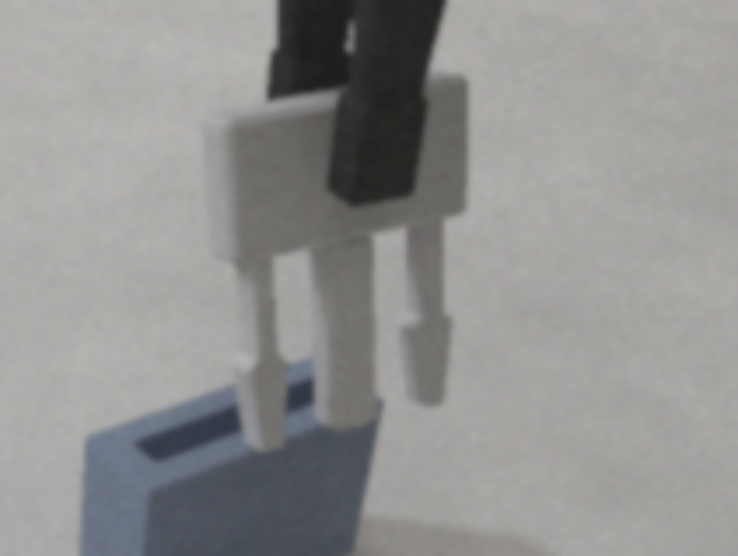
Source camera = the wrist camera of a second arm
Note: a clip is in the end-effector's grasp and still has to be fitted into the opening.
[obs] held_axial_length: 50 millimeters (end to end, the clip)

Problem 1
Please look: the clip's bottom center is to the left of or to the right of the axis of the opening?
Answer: Right
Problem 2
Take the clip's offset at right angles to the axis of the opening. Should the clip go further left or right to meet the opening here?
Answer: left
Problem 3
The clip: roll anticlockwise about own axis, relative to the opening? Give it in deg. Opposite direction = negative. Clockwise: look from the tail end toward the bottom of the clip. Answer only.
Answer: -10
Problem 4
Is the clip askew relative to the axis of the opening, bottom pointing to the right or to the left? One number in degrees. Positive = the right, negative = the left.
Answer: 11
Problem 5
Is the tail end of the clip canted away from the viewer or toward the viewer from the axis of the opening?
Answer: Away
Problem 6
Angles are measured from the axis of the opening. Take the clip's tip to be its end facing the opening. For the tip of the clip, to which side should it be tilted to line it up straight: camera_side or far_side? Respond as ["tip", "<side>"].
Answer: ["tip", "far_side"]
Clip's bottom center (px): (346, 422)
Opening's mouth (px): (238, 417)
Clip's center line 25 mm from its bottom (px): (341, 266)
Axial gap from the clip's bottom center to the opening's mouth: 0.15 cm
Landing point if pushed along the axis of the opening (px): (344, 430)
